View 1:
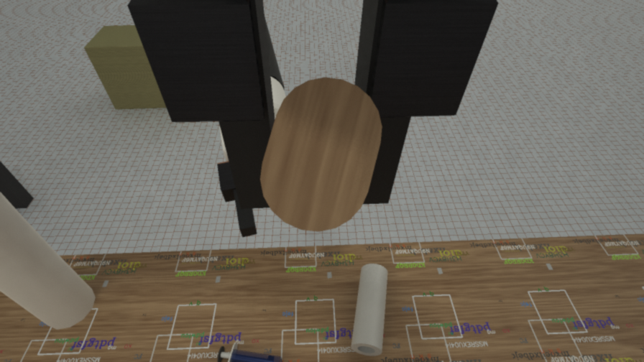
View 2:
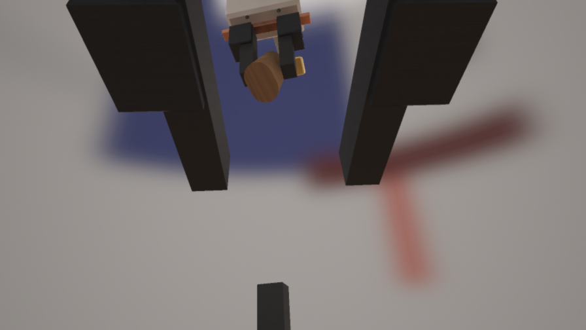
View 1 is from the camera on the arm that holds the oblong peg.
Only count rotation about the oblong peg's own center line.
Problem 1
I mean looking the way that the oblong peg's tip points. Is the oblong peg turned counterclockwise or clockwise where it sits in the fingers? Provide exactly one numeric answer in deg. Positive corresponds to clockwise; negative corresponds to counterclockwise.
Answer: 17
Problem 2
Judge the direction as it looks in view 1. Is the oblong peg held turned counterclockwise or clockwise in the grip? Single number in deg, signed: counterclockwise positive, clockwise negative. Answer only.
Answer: -17
